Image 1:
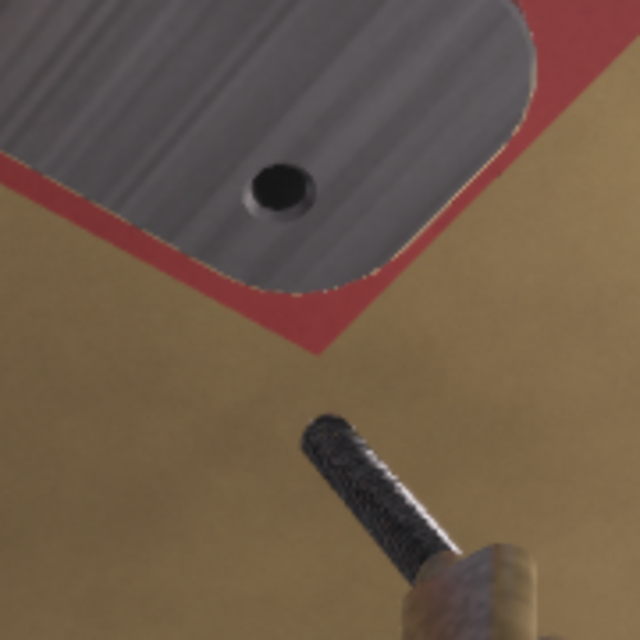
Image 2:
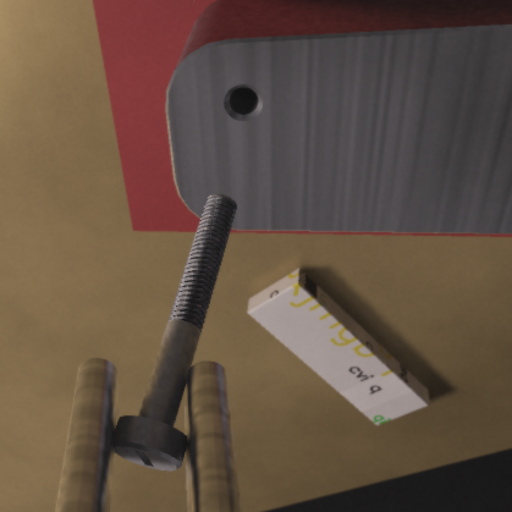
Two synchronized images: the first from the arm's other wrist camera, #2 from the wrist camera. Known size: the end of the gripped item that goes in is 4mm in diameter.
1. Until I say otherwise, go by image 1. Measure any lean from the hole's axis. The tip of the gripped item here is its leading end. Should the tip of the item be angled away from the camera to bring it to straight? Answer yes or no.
no

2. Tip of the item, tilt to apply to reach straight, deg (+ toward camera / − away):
7°

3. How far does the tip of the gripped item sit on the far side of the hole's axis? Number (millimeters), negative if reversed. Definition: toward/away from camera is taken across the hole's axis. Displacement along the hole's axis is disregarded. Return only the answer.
-0.1

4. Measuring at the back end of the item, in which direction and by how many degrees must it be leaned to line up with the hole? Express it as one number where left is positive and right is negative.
+19°

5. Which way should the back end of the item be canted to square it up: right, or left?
It should be canted left.
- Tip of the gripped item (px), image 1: [324, 435]
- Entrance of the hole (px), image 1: [279, 193]
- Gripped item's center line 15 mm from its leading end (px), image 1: [422, 553]
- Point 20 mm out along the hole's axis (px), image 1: [311, 364]
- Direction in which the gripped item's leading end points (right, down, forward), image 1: [-0.51, -0.61, 0.61]
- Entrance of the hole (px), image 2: [243, 103]
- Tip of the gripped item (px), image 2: [221, 203]
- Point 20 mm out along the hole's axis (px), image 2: [228, 171]
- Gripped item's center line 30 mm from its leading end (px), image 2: [152, 433]
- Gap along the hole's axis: 27.6 mm
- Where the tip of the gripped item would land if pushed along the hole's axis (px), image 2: [243, 103]
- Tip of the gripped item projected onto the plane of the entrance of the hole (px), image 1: [279, 192]

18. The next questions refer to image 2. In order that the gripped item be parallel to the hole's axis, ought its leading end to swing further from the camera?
Yes

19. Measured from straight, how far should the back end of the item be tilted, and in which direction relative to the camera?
20°, toward the camera
